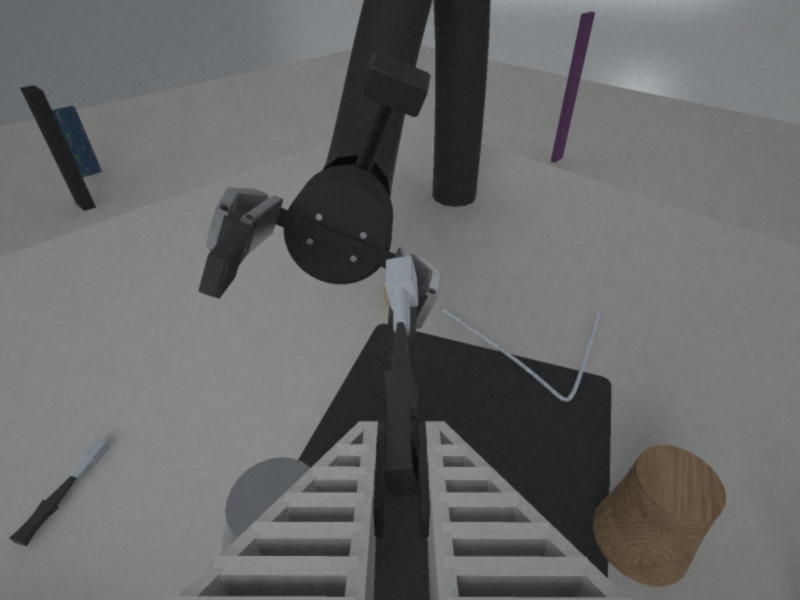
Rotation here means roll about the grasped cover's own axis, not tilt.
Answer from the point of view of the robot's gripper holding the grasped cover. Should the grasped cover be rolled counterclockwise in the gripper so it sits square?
No
